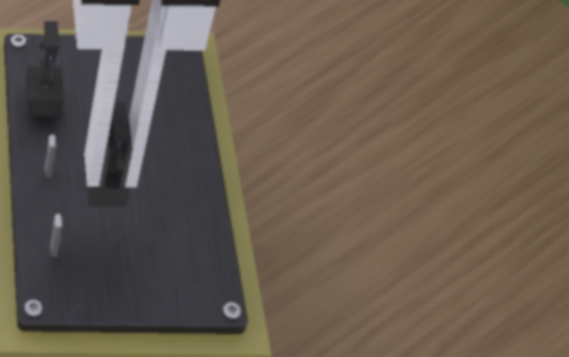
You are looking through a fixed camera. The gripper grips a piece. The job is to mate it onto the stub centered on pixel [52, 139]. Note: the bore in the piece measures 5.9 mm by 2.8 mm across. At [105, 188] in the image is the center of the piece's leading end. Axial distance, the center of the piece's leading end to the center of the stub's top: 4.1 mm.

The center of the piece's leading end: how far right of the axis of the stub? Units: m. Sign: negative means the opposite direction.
+0.0214

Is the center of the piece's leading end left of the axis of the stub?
No

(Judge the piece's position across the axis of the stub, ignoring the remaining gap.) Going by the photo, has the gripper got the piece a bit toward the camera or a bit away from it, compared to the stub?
A bit toward the camera, 20.4 mm.

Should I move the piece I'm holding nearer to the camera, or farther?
I should move it farther.

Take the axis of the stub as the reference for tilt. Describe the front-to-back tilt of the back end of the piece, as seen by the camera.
Leaning away from the camera

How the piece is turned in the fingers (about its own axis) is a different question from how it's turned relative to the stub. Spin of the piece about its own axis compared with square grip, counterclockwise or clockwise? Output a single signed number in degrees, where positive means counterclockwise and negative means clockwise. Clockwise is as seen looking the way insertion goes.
0

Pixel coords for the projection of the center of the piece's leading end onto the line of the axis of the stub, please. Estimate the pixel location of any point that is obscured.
[53, 132]

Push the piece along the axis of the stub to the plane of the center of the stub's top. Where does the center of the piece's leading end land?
[104, 195]
